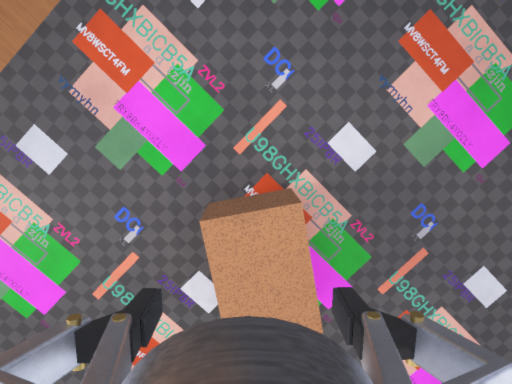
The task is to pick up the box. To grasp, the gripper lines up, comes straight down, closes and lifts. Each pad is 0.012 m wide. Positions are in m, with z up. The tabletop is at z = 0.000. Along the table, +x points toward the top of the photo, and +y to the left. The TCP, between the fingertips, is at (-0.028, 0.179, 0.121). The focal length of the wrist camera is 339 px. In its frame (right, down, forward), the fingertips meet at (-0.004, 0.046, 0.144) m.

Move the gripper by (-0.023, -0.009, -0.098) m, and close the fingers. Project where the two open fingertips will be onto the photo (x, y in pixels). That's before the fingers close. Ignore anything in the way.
(210, 262) and (309, 262)

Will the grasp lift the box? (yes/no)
yes

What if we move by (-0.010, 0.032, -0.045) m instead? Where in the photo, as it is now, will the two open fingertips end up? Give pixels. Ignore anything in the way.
(125, 278) and (254, 278)

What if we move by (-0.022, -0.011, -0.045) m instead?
(203, 297) and (330, 296)
